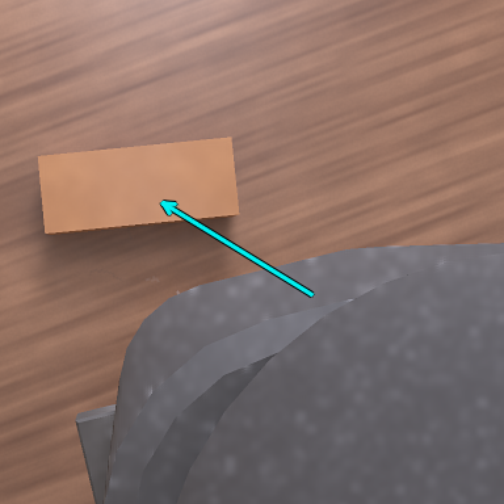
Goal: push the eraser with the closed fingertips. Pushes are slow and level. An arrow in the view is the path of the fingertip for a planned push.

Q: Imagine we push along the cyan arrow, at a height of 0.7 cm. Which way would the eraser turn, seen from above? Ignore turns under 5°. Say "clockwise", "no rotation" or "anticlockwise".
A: anticlockwise
